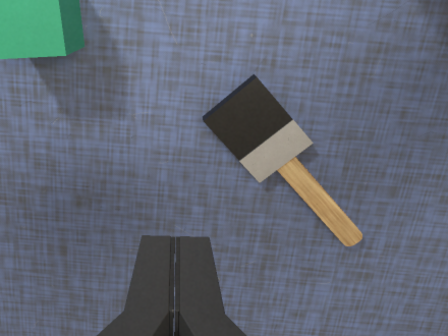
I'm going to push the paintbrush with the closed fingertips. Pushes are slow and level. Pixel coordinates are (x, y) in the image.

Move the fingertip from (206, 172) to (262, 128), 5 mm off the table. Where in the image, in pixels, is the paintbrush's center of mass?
(280, 156)

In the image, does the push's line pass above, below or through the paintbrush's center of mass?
Above it

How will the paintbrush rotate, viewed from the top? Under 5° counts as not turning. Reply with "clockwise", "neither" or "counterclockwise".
clockwise
